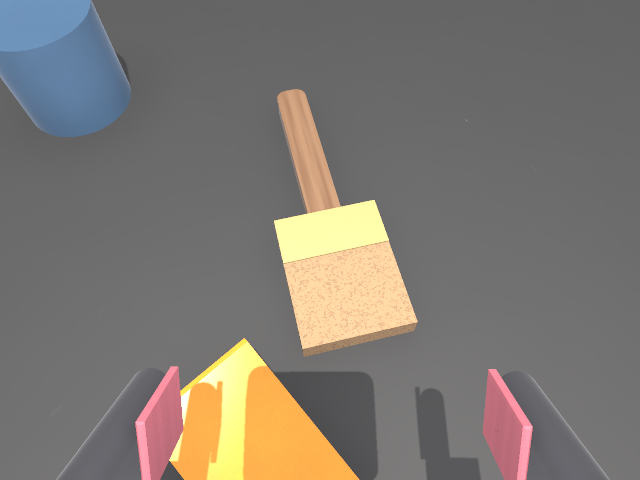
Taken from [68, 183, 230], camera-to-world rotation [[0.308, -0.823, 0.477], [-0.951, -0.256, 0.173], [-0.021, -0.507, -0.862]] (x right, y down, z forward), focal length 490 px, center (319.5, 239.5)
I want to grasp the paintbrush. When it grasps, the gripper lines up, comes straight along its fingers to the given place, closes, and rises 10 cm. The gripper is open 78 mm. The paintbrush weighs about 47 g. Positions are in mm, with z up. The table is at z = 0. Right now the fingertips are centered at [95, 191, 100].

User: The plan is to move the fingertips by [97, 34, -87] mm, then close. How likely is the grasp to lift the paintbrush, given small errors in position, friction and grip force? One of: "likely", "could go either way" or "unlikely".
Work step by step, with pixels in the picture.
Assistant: Open fingertips: [250, 232] and [401, 233]
Their height above the table: 13 mm
Way in: clear.
The fingers overlap it by 9 mm from their tips.
Width at the pads: 58 mm
Once gripped, the pads press on it about 15° from head-on.
Weight: about 47 g
Center of mass: [327, 226]
The pads can hold that.
Answer: likely

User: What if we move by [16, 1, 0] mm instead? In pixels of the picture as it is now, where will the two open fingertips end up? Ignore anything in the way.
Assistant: [204, 339] and [489, 341]

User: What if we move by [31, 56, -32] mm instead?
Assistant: [104, 288] and [317, 288]

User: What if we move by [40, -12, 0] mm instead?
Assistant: [280, 277] and [548, 278]

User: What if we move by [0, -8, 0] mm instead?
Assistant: [211, 408] and [518, 411]
